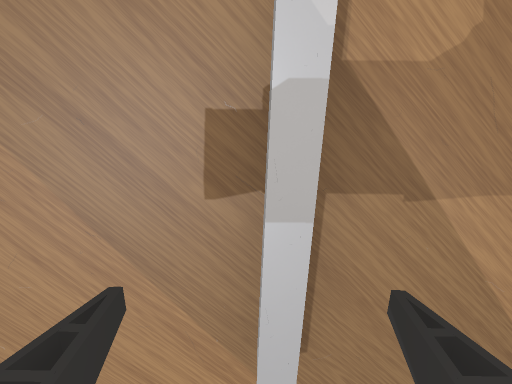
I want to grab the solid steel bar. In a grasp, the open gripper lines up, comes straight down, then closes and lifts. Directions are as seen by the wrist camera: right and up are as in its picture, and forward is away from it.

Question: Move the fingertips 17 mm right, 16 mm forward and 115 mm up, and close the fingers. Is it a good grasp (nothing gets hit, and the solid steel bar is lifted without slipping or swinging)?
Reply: No

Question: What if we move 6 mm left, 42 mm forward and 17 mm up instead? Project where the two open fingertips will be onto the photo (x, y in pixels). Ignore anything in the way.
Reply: [143, 235] and [342, 237]

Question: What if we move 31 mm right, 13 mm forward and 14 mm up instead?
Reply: [214, 253] and [454, 256]
